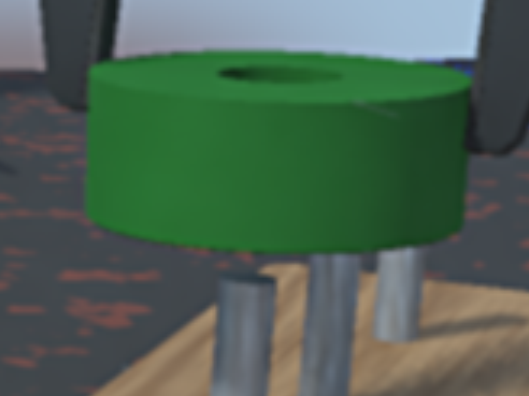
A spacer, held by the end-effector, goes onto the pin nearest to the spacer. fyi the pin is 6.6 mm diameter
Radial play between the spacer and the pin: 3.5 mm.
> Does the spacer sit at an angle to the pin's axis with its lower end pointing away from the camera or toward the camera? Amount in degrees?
0 degrees
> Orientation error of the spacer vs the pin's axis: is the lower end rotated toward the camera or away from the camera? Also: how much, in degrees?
0 degrees
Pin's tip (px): (248, 277)
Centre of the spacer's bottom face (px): (273, 218)
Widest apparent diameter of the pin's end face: 59 px
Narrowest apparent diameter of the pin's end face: 12 px
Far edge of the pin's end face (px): (248, 271)
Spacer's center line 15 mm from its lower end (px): (279, 83)
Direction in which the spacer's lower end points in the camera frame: [-0.01, 0.96, 0.27]
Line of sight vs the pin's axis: 78 degrees
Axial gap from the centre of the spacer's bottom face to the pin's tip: 7 mm
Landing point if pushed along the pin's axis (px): (268, 283)
